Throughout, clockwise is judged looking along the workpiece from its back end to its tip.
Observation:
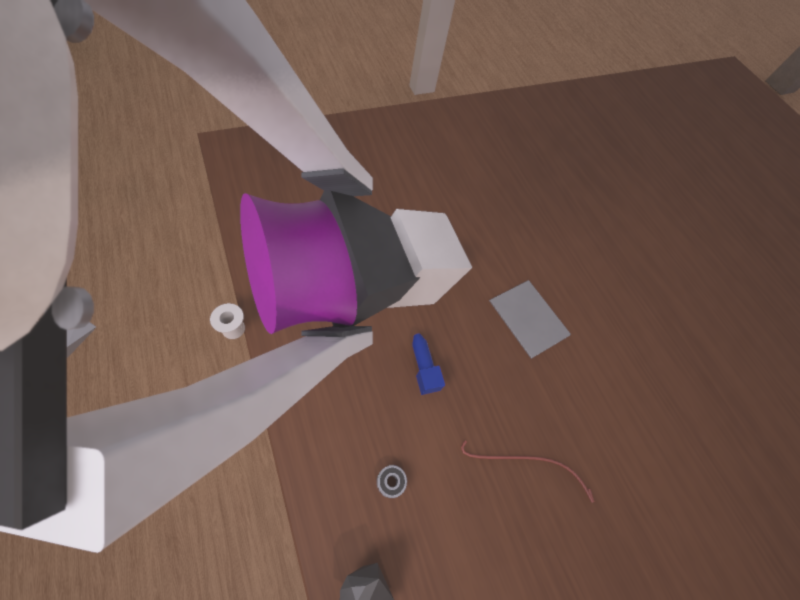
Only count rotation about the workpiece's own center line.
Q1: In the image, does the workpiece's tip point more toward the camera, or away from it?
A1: away
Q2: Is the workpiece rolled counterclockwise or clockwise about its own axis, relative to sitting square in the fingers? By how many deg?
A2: 31 deg counterclockwise
